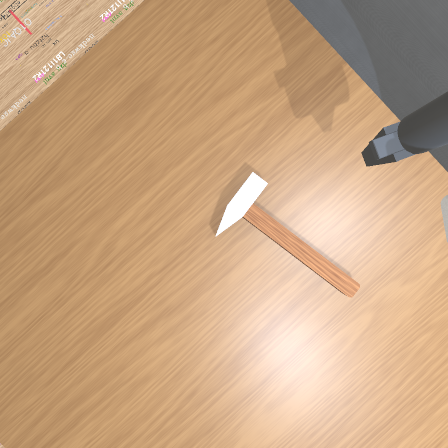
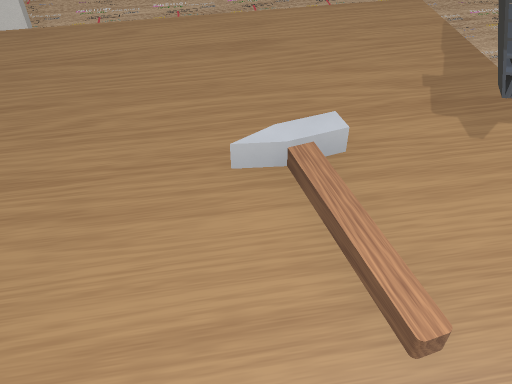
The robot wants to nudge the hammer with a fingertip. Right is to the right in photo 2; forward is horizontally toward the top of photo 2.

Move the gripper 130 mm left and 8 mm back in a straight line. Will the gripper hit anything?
No.
